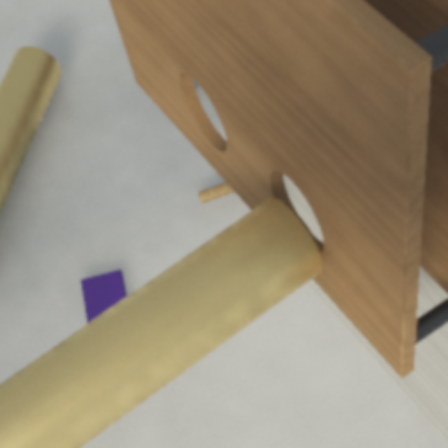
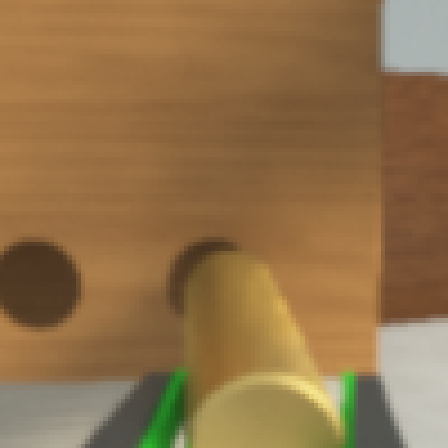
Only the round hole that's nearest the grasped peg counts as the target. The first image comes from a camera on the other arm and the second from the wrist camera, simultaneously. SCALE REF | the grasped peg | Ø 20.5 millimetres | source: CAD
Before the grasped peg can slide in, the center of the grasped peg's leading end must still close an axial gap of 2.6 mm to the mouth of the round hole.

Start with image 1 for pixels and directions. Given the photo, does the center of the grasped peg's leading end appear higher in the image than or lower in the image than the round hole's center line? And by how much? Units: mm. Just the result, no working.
4.2 mm lower
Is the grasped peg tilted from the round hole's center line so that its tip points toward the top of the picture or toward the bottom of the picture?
up
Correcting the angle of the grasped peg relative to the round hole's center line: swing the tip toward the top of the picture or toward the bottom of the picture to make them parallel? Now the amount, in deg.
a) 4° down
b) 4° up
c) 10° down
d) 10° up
a
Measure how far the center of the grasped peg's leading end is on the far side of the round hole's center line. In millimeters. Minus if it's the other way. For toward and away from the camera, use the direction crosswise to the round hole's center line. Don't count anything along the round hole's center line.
-1.1
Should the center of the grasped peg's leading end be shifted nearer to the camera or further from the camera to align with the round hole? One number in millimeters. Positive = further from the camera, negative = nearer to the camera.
1.1
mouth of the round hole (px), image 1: (296, 212)
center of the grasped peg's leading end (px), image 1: (297, 233)
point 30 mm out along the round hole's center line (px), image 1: (186, 279)
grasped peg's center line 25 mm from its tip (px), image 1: (210, 295)
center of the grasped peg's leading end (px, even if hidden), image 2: (230, 293)
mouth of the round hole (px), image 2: (212, 284)
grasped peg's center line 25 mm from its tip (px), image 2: (235, 314)
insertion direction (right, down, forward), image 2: [-0.07, -0.16, 0.98]
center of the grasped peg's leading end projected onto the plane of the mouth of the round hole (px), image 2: (230, 291)
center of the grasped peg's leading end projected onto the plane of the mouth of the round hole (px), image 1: (307, 228)
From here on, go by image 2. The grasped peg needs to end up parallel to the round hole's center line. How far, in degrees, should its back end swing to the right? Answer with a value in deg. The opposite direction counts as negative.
-3
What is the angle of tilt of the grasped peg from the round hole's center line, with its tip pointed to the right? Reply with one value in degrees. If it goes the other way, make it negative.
-3
